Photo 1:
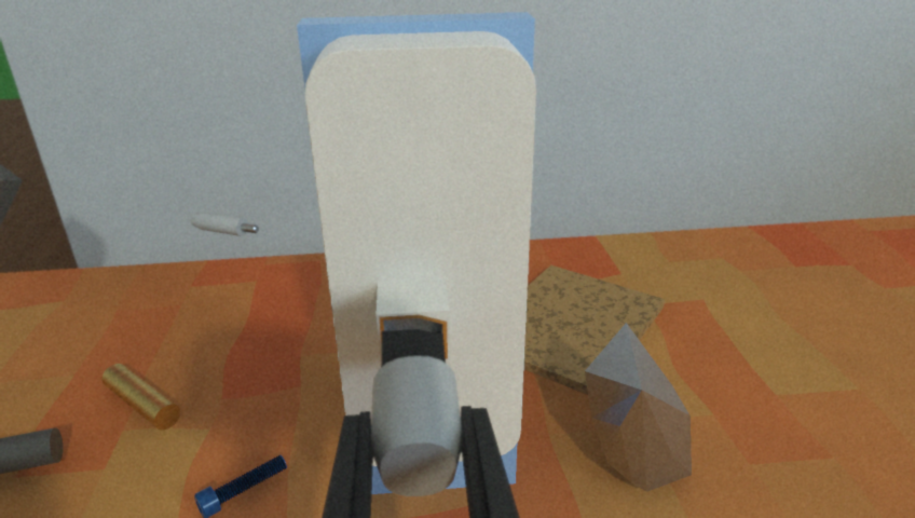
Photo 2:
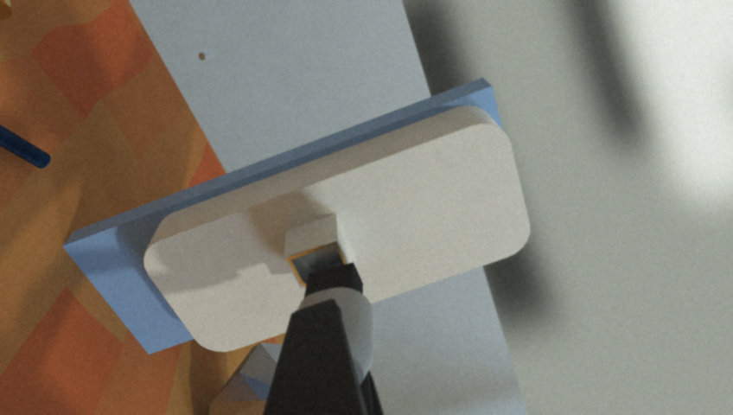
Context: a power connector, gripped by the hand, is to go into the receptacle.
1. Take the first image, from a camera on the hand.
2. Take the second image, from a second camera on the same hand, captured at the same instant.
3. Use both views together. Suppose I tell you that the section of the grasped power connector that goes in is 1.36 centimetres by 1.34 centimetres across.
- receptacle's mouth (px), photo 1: [414, 342]
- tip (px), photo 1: [413, 350]
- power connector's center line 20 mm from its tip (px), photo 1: [416, 420]
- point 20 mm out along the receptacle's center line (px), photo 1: [416, 396]
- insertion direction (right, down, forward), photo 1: [-0.08, -0.48, 0.88]
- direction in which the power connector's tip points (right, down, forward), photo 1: [-0.08, -0.58, 0.81]
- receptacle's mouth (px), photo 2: [321, 270]
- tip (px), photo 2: [339, 285]
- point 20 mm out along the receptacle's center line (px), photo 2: [322, 313]
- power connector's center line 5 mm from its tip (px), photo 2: [338, 296]
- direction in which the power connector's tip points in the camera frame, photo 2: [0.03, -0.51, 0.86]
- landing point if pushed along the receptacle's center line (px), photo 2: [338, 263]
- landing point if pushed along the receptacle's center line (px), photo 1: [412, 323]
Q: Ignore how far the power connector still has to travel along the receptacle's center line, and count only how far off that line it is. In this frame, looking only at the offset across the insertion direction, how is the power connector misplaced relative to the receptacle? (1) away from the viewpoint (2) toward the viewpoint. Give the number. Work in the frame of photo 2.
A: 2
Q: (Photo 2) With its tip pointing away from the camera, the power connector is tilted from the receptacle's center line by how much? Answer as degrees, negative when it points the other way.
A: -2
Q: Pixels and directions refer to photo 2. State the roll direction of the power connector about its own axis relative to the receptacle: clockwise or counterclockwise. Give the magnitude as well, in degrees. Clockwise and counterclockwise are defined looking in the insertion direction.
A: 1° clockwise
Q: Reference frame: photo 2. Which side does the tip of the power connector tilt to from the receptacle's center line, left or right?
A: right
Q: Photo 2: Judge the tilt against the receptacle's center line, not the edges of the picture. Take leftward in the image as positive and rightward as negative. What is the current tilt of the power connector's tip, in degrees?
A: -7°
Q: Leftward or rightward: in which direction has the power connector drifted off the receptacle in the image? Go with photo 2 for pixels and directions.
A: Rightward
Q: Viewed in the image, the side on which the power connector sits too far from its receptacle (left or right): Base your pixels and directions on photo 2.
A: Right
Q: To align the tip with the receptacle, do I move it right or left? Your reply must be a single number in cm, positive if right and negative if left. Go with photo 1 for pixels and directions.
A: +0.04
